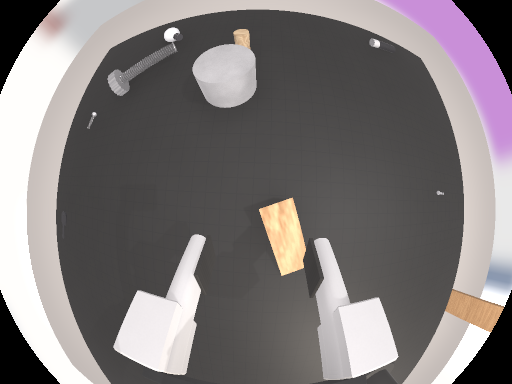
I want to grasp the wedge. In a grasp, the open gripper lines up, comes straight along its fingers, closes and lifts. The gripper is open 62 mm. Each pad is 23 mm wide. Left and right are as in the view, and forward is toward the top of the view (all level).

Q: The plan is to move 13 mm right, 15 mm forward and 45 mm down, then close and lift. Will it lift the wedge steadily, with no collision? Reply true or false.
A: true

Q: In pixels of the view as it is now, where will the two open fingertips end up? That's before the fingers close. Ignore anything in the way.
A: [240, 220] and [307, 221]

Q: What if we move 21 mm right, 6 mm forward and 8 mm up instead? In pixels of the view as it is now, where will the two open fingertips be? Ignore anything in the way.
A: [243, 241] and [339, 240]

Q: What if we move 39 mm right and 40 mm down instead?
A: [268, 238] and [333, 237]

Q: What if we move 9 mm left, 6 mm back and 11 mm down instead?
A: [206, 251] and [289, 255]

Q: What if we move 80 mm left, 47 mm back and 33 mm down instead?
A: [152, 276] and [207, 287]
